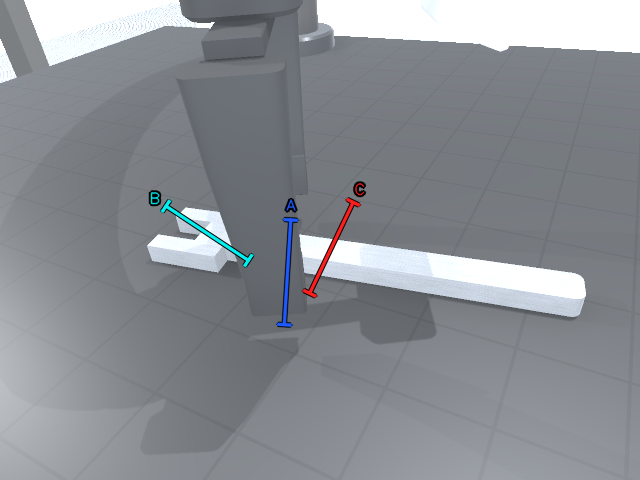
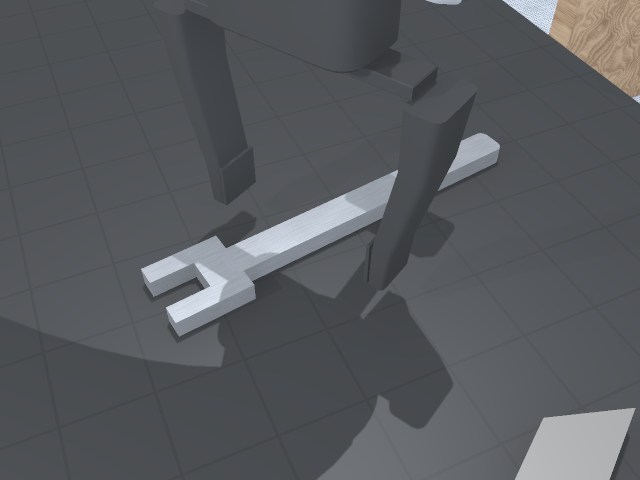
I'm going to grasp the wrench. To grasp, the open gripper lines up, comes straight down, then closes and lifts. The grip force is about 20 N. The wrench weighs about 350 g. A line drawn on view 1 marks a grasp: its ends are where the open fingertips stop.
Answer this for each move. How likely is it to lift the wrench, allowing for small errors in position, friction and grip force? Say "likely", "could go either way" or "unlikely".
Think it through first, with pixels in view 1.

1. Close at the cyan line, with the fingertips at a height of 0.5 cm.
Open fingertips: [165, 206] and [248, 260]
Way in: a finger hits the wrench at [255, 250].
Answer: unlikely
